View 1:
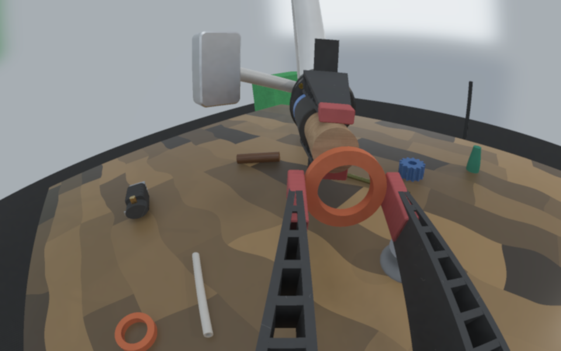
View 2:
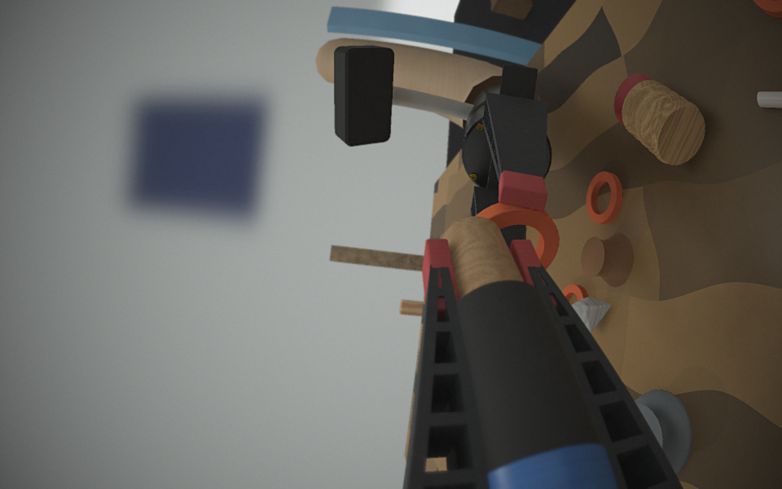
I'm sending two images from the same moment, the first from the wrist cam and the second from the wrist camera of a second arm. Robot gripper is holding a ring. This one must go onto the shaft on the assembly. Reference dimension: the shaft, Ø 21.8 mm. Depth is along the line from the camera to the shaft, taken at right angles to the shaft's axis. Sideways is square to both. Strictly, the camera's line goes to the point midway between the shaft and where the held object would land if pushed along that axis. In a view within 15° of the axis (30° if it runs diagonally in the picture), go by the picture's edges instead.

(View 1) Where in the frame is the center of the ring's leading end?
(343, 185)

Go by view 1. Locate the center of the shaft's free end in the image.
(336, 151)

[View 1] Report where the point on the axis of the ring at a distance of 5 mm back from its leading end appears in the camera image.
(345, 190)

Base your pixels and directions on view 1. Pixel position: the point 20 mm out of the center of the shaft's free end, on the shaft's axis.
(346, 169)

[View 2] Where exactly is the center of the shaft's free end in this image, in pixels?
(472, 242)

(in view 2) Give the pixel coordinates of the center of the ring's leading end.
(512, 253)

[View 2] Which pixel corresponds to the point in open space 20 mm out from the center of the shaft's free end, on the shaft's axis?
(462, 213)

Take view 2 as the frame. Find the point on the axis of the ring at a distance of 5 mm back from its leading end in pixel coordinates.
(508, 245)

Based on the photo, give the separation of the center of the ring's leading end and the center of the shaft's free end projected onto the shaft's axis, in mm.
1.0 mm

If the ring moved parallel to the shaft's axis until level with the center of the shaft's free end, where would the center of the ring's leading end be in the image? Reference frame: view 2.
(512, 254)

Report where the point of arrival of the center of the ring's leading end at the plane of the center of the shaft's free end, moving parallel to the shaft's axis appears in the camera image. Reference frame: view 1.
(343, 184)

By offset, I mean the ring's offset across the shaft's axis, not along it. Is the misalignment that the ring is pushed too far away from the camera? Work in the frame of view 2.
Yes

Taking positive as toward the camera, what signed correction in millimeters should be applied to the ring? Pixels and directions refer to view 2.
+12.9 mm

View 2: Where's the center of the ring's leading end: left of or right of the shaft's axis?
Right

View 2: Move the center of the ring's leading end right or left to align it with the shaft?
Left

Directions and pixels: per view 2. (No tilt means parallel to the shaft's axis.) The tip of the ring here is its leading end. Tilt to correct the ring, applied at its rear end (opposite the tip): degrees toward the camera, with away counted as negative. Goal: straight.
-2°

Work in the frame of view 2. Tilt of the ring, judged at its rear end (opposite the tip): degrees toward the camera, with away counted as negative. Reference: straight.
2°

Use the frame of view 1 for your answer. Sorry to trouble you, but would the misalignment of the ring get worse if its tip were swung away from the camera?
Yes
